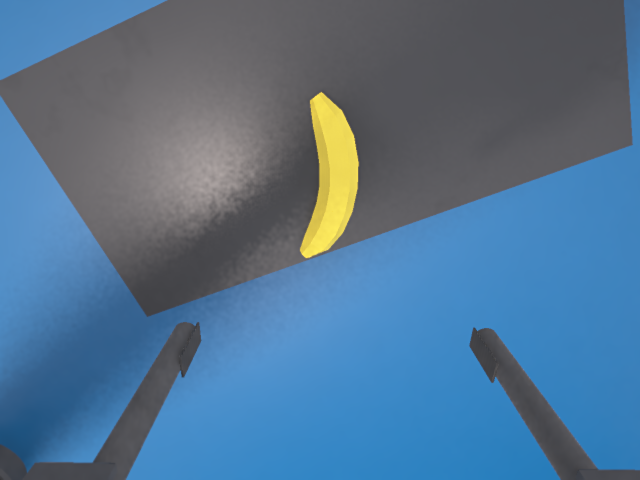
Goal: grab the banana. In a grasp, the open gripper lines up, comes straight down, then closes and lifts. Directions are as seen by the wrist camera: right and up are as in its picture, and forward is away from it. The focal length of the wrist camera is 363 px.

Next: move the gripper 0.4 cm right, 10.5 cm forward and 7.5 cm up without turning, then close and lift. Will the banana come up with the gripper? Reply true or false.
false

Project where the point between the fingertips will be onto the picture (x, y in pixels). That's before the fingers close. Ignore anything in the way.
(335, 186)

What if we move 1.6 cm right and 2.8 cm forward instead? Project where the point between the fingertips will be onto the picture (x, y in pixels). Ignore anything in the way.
(368, 319)

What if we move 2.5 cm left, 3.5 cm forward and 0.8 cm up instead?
(283, 299)

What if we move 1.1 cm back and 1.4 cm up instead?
(337, 304)

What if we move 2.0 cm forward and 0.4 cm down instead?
(334, 332)

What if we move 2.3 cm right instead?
(392, 334)

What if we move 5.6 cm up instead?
(336, 196)

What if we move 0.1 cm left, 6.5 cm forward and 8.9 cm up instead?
(329, 152)

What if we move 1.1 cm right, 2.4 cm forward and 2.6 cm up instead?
(356, 266)
